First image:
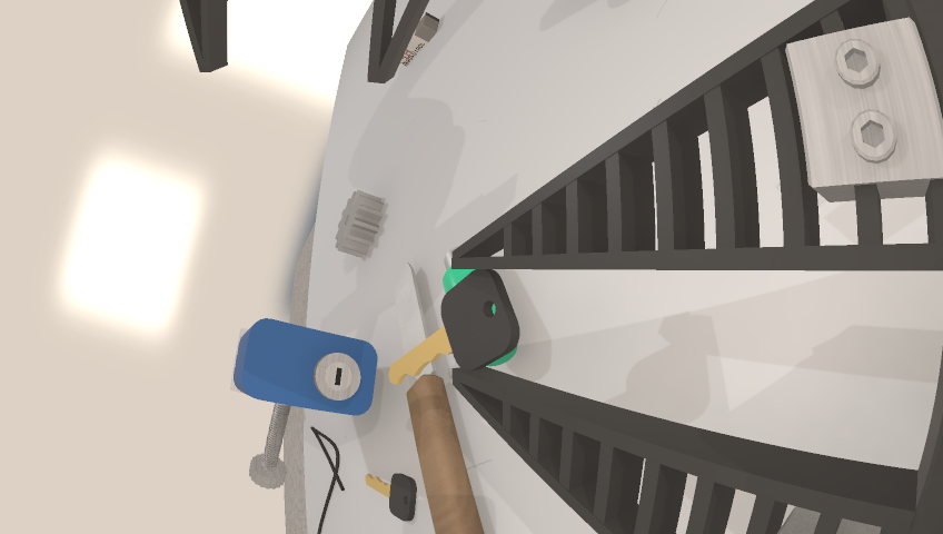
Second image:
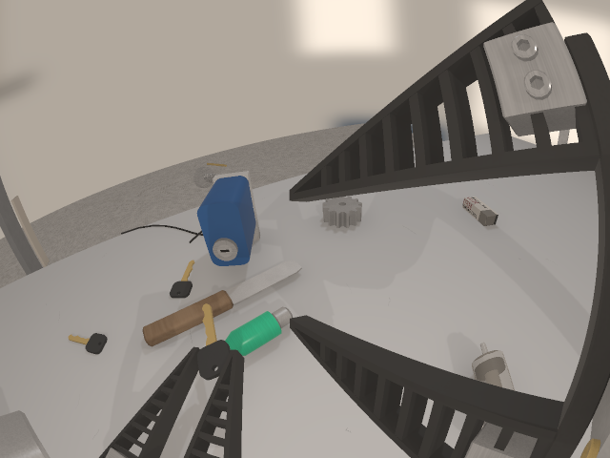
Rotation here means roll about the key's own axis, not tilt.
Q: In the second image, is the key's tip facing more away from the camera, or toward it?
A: Away
